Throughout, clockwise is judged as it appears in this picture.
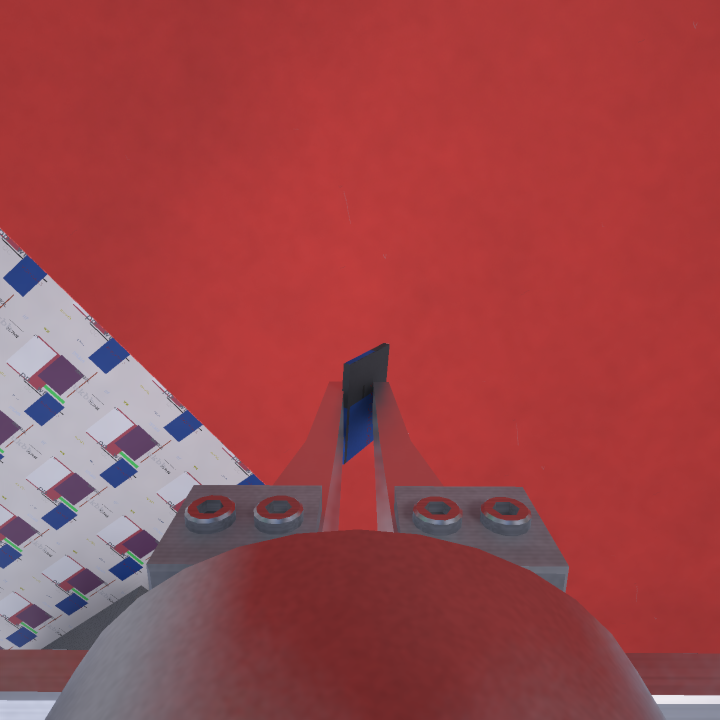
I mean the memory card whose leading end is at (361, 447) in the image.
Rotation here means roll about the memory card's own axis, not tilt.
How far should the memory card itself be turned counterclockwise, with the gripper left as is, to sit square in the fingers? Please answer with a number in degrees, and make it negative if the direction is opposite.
+30
